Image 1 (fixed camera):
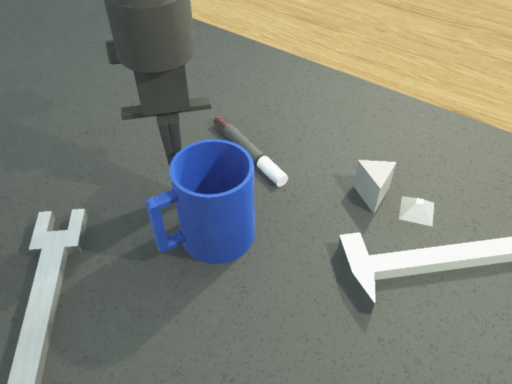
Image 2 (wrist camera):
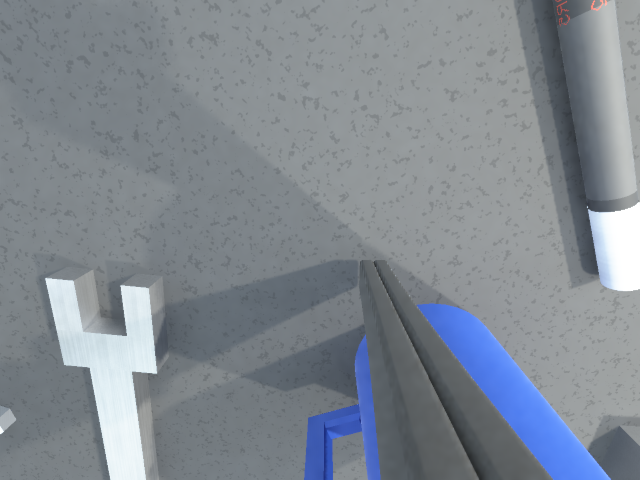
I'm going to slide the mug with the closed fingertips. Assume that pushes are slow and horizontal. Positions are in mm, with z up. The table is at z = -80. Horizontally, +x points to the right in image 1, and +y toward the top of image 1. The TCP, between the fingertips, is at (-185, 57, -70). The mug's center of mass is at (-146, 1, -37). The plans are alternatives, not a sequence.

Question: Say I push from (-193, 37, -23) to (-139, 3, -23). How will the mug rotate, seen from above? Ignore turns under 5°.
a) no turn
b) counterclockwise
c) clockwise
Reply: c

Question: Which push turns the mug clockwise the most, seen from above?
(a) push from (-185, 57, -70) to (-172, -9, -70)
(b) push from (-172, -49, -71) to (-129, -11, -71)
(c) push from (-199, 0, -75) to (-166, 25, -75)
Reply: (c)

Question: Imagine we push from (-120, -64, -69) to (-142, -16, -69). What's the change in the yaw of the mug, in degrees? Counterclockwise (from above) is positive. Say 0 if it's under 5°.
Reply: 0
